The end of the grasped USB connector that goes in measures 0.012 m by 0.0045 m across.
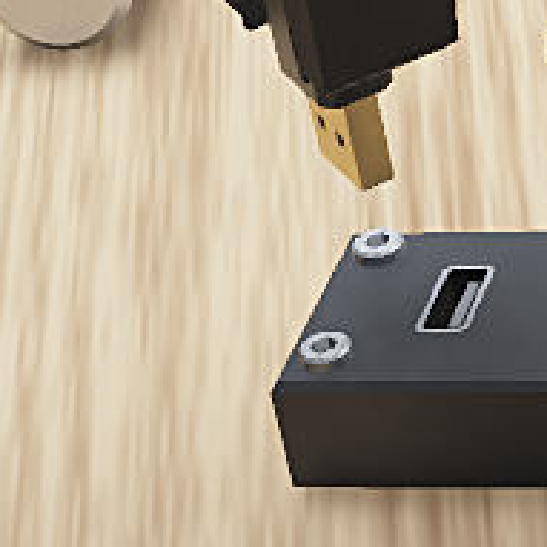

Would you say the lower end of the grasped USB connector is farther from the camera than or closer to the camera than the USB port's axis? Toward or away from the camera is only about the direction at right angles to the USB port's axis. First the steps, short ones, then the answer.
Bottom at (357, 166), USB port at (455, 299)
Gap along the axis ≈ 18.3 mm
Pushed straight in, it lands at (388, 298)
Its miss has a component of 16.0 px farther from the camera
Scale that way ≈ 4.46 px/mm
Offset = 16.0 / 4.46 = 3.6 mm
=> farther

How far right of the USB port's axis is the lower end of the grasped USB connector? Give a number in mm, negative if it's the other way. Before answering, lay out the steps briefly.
Bottom at (357, 166), USB port at (455, 299)
Gap along the axis ≈ 18.3 mm
Pushed straight in, it lands at (388, 298)
Its miss has a component of 65.3 px left
Scale that way ≈ 8.53 px/mm
Offset = 65.3 / 8.53 = 7.7 mm
=> -7.7

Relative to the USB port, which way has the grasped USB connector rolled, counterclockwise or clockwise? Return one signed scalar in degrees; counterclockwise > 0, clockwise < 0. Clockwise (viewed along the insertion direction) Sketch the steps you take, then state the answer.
Across its bottom, its midline runs from (340, 173) to (375, 159)
Matched to the USB port, that would run from (339, 166) to (376, 165)
So it's rolled about 41° counterclockwise
=> 41

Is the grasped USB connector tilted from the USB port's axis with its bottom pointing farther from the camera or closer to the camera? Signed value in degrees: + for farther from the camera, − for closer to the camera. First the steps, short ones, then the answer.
If it were straight, the grasped USB connector would be seen about 60° from end-on
It's seen about 61° from end-on
Its tail end leans 61 - 60 = 1° farther from the camera, so its bottom points closer to the camera
=> -1

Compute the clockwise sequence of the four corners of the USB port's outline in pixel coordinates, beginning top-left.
(449, 270), (489, 269), (461, 329), (420, 329)

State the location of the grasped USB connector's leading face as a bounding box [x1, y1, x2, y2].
[319, 139, 396, 193]

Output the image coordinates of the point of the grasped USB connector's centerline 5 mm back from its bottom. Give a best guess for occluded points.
(349, 129)

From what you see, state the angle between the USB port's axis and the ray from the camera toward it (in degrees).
58°

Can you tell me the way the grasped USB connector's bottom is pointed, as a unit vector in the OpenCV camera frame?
[0.18, 0.87, 0.47]

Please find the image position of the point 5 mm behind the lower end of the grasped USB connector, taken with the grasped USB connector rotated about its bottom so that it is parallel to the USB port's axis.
(349, 129)
